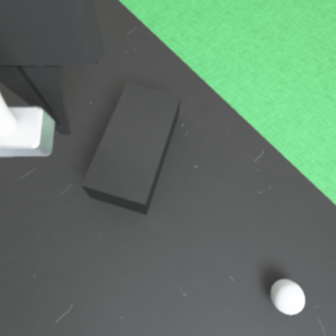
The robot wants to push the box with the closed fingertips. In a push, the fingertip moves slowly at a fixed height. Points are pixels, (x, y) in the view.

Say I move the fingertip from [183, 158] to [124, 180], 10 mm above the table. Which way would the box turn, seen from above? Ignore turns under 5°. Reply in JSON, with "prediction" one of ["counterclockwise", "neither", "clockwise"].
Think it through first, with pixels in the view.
In the view, it goes mostly left.
The center of mass is at [136, 146]. Projected to the push's height, it's at [137, 150].
The push's line passes below the center of mass.
Pushing left, below the center of mass, turns it clockwise.
Answer: {"prediction": "clockwise"}
